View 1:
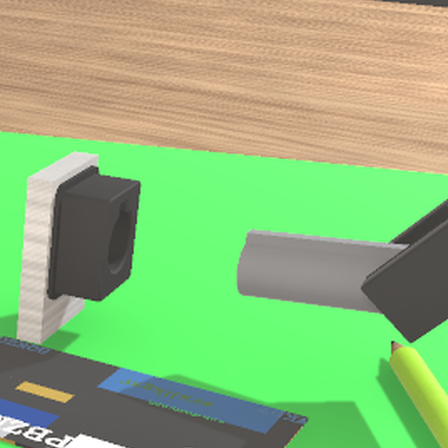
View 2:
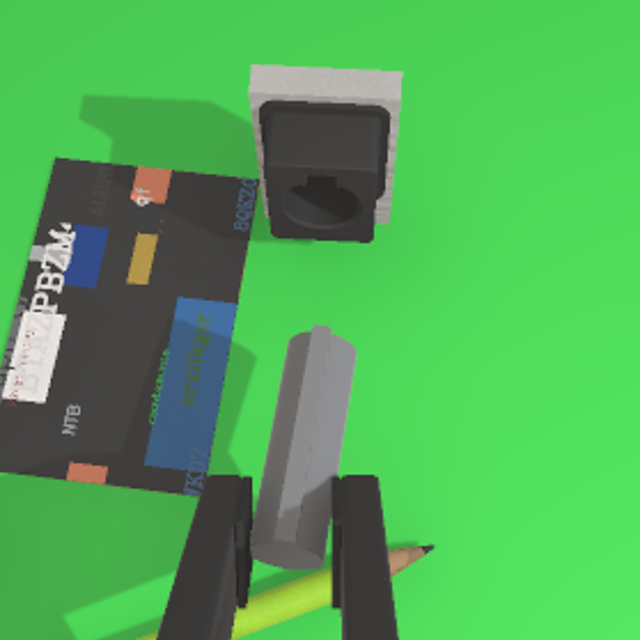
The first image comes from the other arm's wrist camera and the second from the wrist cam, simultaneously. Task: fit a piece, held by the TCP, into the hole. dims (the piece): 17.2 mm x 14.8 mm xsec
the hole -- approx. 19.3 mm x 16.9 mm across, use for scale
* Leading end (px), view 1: (246, 267)
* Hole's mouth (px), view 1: (120, 241)
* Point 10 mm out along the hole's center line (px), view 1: (156, 247)
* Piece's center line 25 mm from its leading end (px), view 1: (344, 279)
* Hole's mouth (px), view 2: (321, 206)
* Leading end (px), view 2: (322, 350)
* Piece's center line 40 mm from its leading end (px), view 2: (291, 525)
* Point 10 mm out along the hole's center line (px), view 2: (318, 246)
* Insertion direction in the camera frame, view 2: [0.07, -0.95, 0.31]
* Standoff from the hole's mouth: 0.0340 m
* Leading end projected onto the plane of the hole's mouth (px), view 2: (332, 211)
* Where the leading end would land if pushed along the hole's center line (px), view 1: (123, 244)
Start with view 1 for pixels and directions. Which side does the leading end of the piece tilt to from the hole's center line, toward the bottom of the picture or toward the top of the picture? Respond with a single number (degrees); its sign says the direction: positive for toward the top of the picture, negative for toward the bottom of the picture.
-4
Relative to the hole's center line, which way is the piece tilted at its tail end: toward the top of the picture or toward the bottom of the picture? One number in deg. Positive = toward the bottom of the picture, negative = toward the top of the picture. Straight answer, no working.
-4
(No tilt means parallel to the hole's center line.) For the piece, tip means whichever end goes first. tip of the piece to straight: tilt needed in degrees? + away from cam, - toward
-6°
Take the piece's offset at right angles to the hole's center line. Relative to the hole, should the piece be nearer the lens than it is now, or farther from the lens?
Nearer
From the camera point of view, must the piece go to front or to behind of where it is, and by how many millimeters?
To front, 2.9 mm
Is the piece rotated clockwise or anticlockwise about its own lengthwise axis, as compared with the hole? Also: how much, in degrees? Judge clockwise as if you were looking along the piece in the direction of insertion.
Clockwise, 1°
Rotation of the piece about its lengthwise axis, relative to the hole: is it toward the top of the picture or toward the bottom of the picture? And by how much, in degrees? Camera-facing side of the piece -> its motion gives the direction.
Up, 1°
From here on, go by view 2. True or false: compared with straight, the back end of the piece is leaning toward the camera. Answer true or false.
true
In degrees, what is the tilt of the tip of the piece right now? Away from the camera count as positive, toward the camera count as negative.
+5°
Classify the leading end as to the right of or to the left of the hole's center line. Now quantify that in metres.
Right, 0.0026 m
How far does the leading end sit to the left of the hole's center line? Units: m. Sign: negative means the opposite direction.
-0.0026
